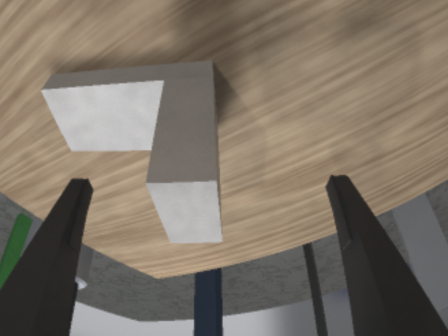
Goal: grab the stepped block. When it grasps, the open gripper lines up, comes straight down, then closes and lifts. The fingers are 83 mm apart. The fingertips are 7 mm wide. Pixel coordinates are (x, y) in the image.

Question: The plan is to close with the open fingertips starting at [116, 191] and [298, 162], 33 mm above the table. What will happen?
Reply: It's held firmly, and lifts cleanly.
